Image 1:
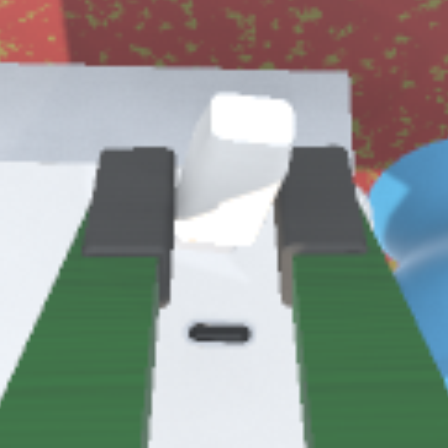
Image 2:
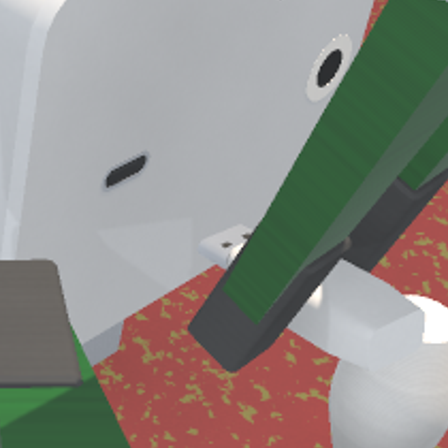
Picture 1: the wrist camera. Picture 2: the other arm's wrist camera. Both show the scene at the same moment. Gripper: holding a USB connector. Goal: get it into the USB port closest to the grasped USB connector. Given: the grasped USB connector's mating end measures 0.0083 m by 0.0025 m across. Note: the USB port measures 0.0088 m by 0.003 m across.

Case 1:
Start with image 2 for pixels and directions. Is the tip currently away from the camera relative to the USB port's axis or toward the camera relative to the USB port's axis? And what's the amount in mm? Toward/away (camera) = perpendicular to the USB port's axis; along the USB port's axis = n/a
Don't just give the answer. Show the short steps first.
Image 2: tip at (220, 239), USB port at (125, 171)
Image 1: tip at (204, 243), USB port at (219, 333)
Let g be the gap along the axis, d the offset away from image 2's camera, and s the offset downward in image 2
s ≈ 1.1 mm
In image 2 it looks 15.7 mm out along the axis: 0.87 g + 0.49 d = 15.7
In image 1 it looks -1.7 mm across the axis (right is positive): -0.73 d + 0.68 s = -1.7
Solving: g = 16.2 mm, d = 3.4 mm
Answer: Away, 3.4 mm

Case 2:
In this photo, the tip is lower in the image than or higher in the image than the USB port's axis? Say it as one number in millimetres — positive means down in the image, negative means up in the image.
1.1

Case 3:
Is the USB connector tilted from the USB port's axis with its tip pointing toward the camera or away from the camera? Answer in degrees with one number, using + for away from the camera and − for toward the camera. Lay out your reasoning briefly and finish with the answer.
If it were straight, the USB connector would be seen about 66° from end-on
It's seen about 50° from end-on
Its tail end leans 66 - 50 = 16° toward the camera, so its tip points away from the camera
Answer: 16

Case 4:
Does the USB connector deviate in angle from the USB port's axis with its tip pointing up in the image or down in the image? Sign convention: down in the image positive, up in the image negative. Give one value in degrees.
2
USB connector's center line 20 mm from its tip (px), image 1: (233, 168)
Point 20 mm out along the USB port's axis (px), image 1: (218, 243)
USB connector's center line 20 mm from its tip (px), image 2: (328, 301)
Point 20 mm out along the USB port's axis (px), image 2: (238, 240)
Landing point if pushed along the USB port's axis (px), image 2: (131, 184)
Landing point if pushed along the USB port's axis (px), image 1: (206, 314)
